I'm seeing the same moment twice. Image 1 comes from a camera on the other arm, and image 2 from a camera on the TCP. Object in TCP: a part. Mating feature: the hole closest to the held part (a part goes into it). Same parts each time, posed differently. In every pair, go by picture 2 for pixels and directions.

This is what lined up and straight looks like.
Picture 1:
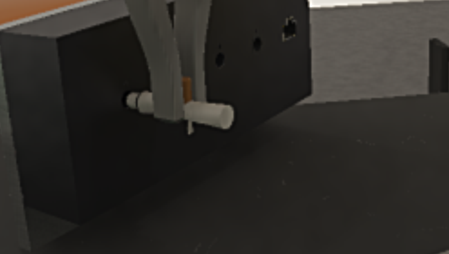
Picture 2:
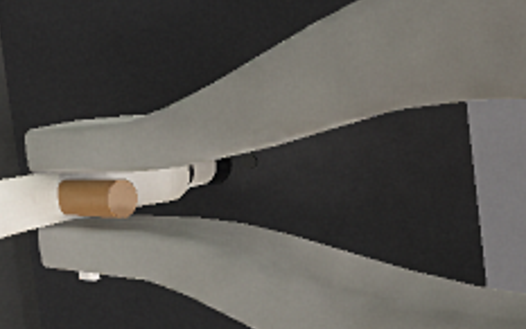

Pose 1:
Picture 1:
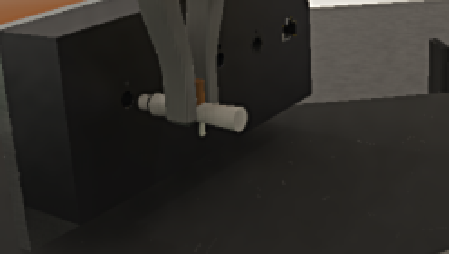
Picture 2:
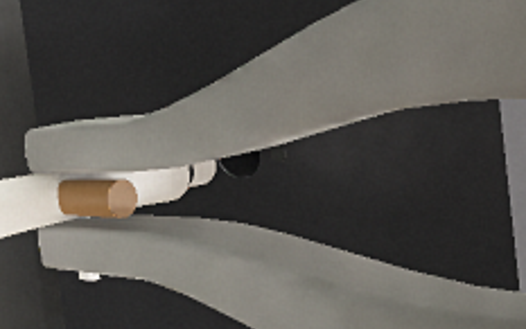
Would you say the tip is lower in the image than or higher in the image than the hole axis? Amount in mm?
Lower, 0.1 mm

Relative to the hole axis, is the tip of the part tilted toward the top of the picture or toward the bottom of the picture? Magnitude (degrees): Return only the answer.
0 degrees

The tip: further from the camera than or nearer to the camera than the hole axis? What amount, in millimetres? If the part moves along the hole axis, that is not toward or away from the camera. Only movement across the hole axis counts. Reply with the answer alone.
0.0 mm

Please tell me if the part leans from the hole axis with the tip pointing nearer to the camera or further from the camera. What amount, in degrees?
0 degrees
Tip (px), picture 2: (198, 164)
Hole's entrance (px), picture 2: (238, 155)
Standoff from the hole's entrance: 7.7 mm

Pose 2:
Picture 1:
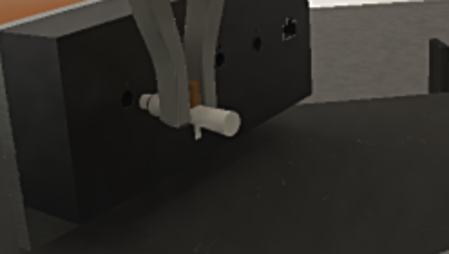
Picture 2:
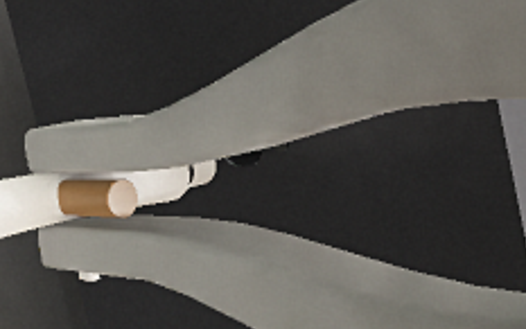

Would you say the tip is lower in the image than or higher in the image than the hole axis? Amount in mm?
Lower, 0.2 mm

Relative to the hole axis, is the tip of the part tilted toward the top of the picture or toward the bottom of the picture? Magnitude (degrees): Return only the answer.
Down, 8 degrees

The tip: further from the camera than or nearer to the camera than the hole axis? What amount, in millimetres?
Nearer, 0.3 mm

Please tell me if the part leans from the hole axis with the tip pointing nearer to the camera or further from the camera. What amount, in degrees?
Further, 3 degrees
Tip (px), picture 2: (198, 164)
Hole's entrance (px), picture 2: (239, 146)
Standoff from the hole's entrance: 8.7 mm

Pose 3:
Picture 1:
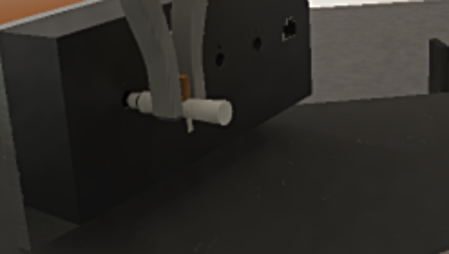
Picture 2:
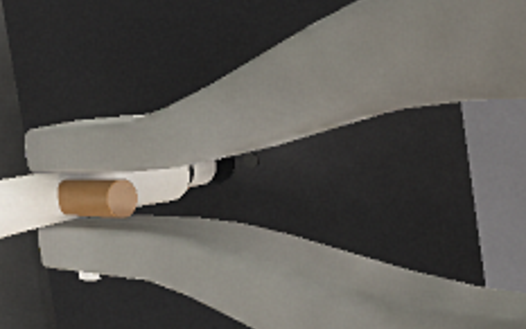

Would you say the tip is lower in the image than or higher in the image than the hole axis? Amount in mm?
0.0 mm

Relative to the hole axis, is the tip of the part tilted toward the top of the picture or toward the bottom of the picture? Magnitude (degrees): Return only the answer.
Down, 1 degree

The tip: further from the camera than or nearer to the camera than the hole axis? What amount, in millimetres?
Further, 0.1 mm

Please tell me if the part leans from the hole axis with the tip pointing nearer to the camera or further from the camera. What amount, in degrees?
Further, 3 degrees
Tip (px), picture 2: (198, 164)
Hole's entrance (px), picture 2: (213, 160)
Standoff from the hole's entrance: 2.6 mm
